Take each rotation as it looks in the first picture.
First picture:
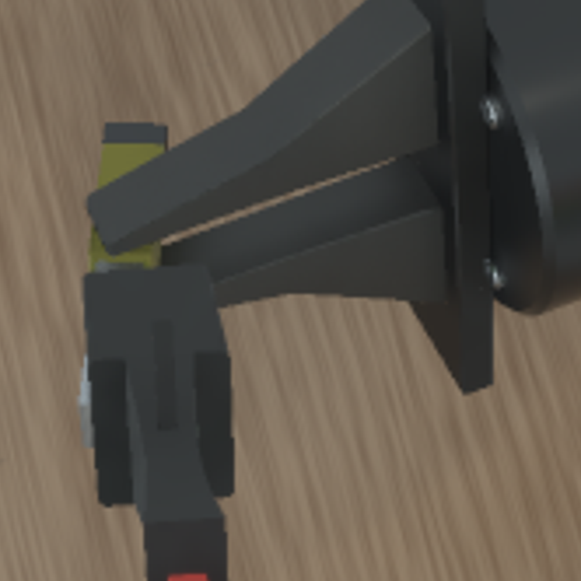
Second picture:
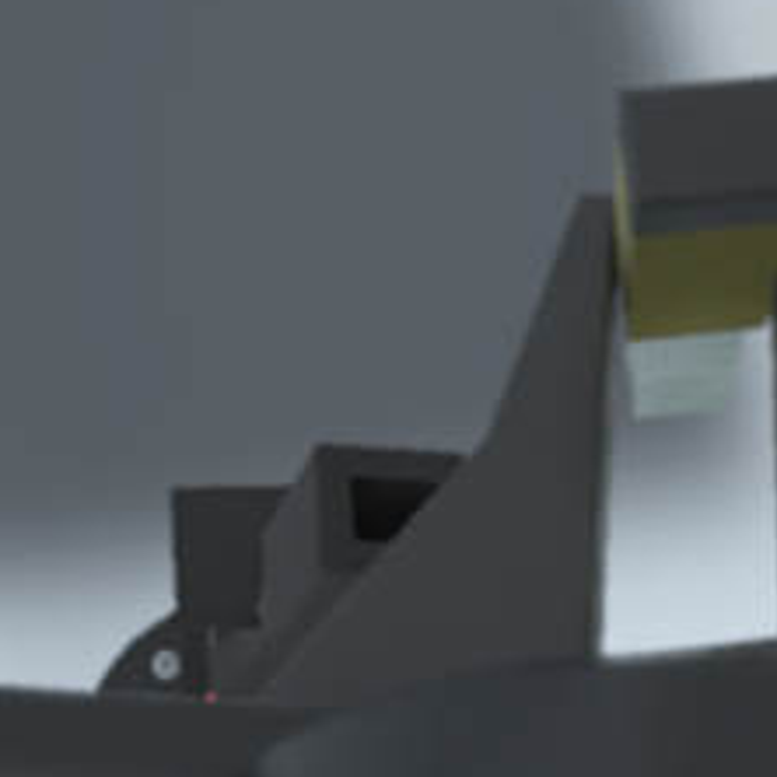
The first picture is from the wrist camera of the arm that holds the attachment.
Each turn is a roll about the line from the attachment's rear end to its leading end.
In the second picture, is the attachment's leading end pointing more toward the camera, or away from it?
toward
